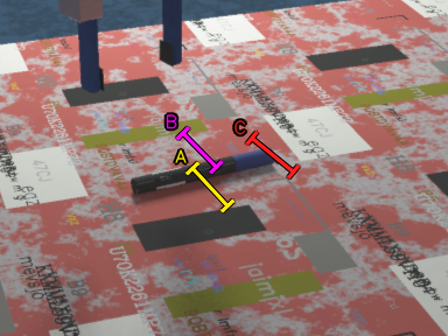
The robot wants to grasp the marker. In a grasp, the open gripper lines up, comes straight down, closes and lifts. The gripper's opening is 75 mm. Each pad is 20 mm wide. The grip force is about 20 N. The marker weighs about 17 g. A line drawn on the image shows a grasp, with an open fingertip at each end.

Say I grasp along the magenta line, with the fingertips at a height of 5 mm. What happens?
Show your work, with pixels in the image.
Open fingertips: (182, 133) and (216, 167)
Way in: a finger hits the marker at (223, 159).
Answer: A finger hits the marker on the way in.
